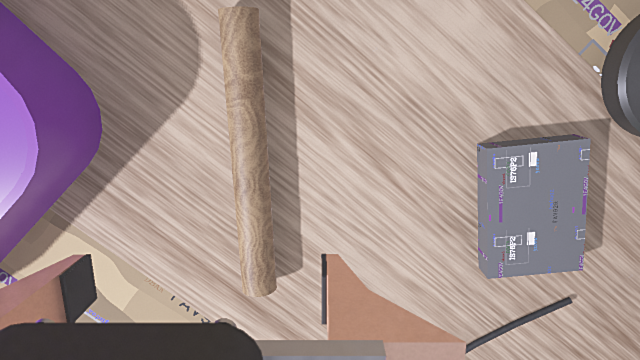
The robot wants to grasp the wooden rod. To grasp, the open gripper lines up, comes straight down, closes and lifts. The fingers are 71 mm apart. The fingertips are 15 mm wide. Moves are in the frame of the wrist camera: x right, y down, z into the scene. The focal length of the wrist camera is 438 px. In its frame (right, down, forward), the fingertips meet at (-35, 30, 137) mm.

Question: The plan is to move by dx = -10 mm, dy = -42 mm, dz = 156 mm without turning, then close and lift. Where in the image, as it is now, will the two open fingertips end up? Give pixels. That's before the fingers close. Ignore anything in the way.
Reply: (199, 162) and (305, 162)

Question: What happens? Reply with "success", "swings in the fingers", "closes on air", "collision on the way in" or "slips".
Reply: success

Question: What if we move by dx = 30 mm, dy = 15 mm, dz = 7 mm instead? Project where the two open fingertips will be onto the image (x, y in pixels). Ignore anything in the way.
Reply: (198, 318) and (413, 317)

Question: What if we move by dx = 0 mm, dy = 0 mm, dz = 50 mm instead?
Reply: (155, 250) and (320, 250)
